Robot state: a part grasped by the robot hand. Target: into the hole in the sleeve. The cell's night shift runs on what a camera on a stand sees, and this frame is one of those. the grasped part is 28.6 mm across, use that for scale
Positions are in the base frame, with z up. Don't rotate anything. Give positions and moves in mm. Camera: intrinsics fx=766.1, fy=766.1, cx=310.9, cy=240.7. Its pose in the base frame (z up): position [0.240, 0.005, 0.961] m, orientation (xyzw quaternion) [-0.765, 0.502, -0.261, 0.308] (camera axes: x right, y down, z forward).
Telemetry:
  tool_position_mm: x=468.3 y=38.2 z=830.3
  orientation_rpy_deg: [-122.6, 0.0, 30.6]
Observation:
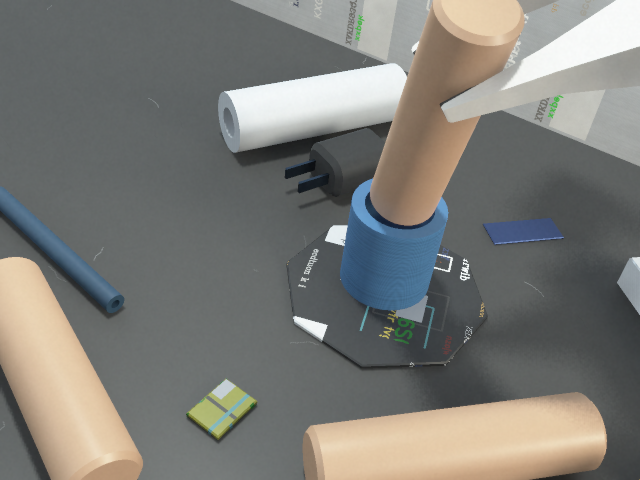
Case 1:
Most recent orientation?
[-122.6, 0.0, 30.6]
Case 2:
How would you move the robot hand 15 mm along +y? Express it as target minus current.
x=0.0 y=15.0 z=0.0
